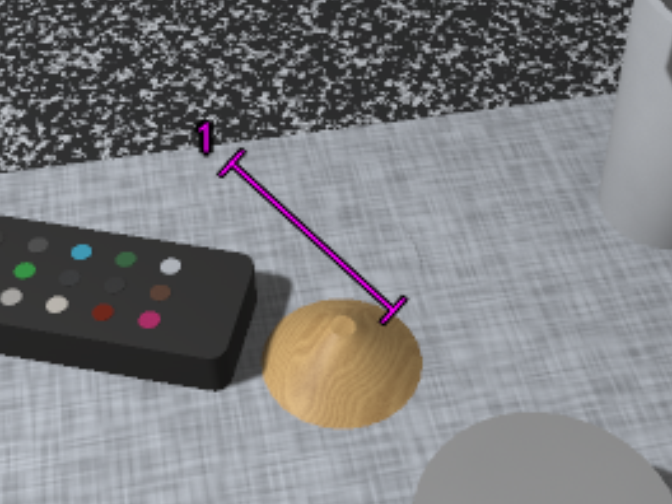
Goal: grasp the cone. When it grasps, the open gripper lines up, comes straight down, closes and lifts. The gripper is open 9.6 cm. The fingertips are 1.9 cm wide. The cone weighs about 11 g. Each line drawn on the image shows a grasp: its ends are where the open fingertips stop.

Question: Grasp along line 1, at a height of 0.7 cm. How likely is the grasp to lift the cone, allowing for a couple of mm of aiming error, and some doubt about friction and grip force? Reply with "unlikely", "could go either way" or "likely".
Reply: unlikely
